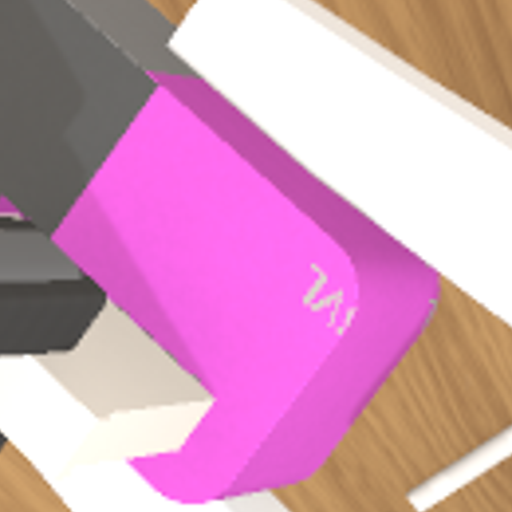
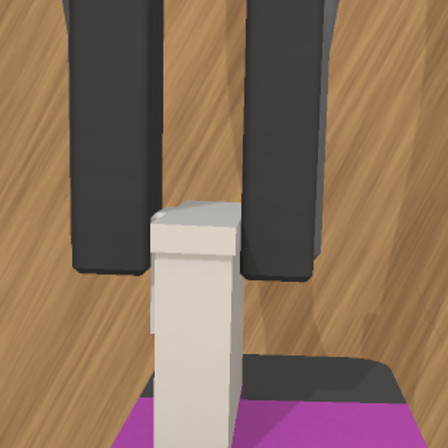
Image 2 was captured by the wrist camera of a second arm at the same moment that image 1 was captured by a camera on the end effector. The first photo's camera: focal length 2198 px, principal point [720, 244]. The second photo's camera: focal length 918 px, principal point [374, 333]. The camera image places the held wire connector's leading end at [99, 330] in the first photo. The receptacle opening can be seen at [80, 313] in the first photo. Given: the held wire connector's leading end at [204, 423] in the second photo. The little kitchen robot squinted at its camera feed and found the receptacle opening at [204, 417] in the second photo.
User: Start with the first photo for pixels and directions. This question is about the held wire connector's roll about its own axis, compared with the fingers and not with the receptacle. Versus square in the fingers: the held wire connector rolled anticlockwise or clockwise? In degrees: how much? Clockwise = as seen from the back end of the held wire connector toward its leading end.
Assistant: 0.0 degrees
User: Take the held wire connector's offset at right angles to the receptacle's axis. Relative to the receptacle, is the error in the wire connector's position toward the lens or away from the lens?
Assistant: Toward the lens
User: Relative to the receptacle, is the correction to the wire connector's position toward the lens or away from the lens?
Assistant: Away from the lens
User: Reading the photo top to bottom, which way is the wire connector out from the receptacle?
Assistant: Toward the bottom
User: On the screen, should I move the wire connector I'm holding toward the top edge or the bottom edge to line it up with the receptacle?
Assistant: top
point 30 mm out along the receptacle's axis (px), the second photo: [210, 77]
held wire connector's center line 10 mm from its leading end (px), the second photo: [206, 312]
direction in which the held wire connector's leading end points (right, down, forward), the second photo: [-0.05, 0.98, 0.20]
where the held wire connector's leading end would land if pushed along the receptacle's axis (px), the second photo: [204, 425]
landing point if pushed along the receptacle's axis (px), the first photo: [100, 330]
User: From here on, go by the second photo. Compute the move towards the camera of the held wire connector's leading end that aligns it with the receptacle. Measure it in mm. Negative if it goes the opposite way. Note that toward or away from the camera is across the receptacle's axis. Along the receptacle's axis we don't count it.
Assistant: -2
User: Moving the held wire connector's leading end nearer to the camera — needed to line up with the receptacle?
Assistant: no
